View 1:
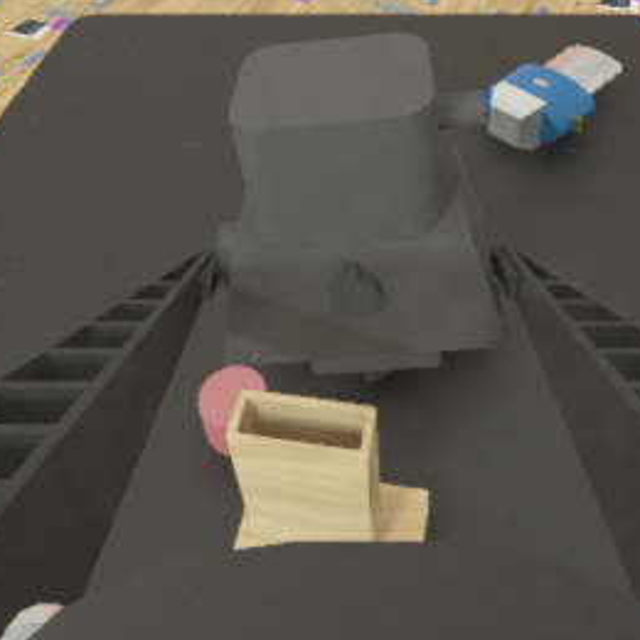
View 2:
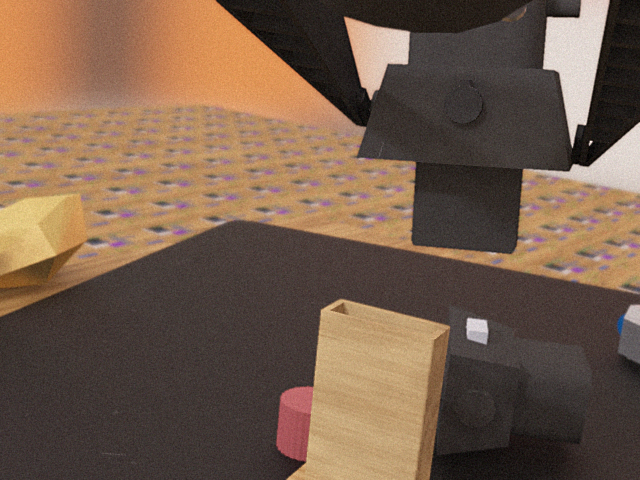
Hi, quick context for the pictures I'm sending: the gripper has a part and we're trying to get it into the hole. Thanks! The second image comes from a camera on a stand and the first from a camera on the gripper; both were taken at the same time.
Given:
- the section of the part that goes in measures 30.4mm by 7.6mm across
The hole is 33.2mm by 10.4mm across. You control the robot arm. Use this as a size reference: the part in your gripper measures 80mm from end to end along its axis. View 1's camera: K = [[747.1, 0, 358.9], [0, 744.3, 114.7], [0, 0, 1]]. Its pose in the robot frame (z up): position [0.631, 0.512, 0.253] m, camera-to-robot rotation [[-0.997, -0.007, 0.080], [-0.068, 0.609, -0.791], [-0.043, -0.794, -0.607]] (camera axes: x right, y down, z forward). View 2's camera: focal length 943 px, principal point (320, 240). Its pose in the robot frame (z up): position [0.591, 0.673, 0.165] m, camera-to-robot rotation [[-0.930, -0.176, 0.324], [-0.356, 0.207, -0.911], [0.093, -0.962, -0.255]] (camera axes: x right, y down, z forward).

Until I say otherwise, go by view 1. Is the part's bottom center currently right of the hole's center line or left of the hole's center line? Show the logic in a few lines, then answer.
Bottom at (377, 358), hole at (301, 423)
Gap along the axis ≈ 25.6 mm
Pushed straight in, it lands at (380, 415)
Its miss has a component of 78.7 px right
Scale that way ≈ 3.8 px/mm
Offset = 78.7 / 3.8 = 20.7 mm
Answer: Right
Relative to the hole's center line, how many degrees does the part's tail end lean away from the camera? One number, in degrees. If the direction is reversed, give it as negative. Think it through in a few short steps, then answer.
If it were straight, the part would be seen about 34° from end-on
It's seen about 39° from end-on
Its tail end leans 39 - 34 = 5° farther from the camera, so its bottom points closer to the camera
Answer: 5
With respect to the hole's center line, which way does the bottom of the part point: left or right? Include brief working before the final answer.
Bottom at (377, 358)
50 mm back along its center line: (352, 200)
If it were straight, that would be at (370, 212)
The difference has a component of 15.8 px left
At about 4.87 px/mm, that's 15.8 / 4.87 = 3.2 mm
Its tail end leans asin(3.2 / 50) = 4° that way, so its bottom points right
Answer: Right
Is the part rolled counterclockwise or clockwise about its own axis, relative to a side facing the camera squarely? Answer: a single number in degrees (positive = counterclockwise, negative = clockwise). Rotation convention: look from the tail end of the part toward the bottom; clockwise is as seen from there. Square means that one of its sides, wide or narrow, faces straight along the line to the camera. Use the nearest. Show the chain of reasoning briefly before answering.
Across its bottom, its midline runs from (318, 362) to (436, 354)
Square to the camera, that would run from (318, 368) to (435, 348)
So it's rolled about 7° clockwise
Answer: -7
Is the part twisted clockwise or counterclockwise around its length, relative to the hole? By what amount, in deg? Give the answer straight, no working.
Counterclockwise, 10°
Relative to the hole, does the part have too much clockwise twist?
No.
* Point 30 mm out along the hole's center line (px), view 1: (290, 355)
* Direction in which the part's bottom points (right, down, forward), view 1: [0.12, 0.83, 0.54]
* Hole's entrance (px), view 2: (385, 318)
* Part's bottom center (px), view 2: (463, 248)
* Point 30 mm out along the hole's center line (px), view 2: (396, 224)
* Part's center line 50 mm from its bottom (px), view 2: (475, 77)
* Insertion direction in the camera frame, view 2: [-0.09, 0.96, 0.26]
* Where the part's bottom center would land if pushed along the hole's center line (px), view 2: (452, 329)
